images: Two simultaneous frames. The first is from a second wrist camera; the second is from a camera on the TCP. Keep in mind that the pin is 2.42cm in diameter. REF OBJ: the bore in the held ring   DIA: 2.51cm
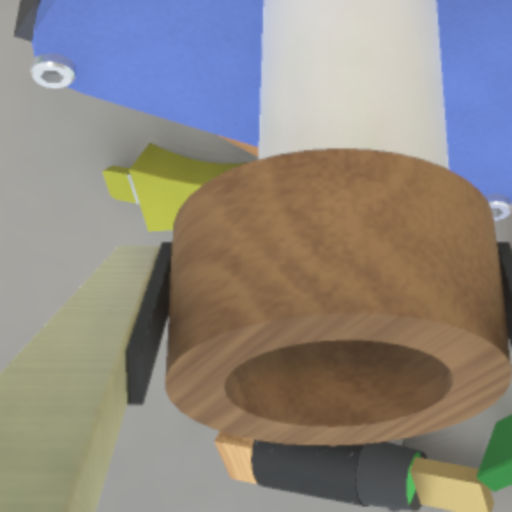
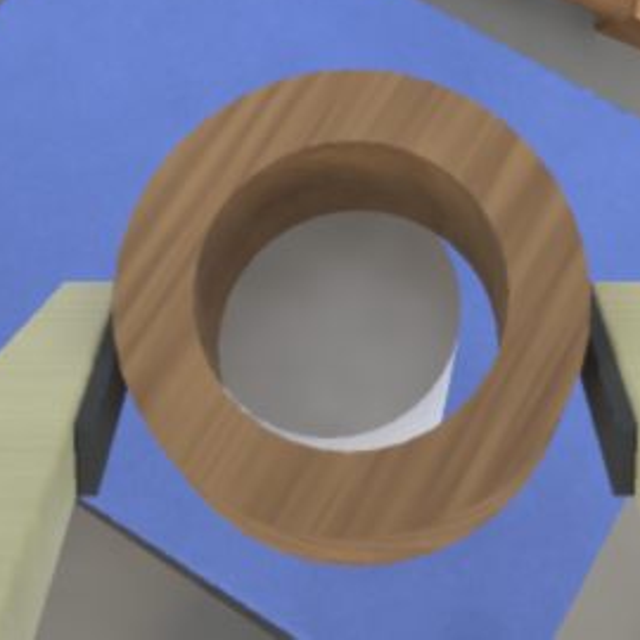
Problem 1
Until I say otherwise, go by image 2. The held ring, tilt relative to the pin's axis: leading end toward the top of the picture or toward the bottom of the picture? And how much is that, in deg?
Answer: 0 degrees

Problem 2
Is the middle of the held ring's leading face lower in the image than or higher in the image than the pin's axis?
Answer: lower

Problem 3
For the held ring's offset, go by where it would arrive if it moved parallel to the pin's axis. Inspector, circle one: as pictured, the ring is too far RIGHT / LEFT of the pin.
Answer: Right

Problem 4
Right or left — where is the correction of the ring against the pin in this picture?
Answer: Left

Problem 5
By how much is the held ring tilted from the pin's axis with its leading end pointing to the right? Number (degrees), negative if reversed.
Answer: 1
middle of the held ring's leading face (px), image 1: (333,231)
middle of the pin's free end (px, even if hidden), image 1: (354,235)
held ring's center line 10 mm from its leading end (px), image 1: (336,309)
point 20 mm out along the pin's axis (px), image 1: (358,393)
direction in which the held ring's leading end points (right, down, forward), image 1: [-0.03, -0.80, 0.60]
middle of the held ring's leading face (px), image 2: (357,345)
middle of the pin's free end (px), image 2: (329,304)
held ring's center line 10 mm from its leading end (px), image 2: (354,317)
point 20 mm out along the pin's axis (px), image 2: (323,242)
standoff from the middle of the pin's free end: 1.6 mm
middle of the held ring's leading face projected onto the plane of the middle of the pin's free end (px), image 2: (358,349)
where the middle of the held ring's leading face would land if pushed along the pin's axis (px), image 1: (333,219)
